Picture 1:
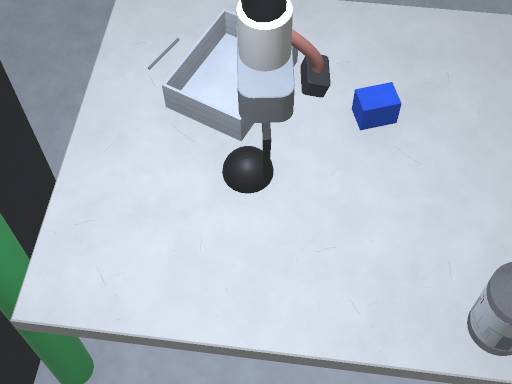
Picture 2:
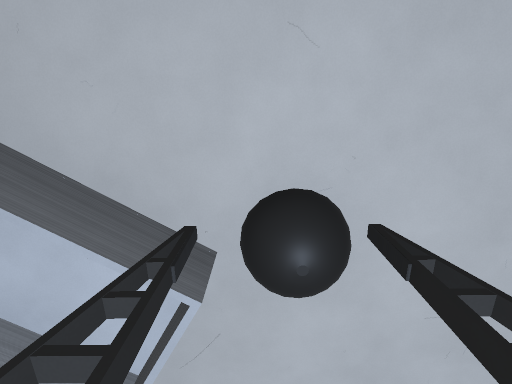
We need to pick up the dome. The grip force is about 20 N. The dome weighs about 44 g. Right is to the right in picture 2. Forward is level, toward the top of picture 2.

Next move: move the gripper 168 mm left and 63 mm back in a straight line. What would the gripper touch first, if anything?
The tray
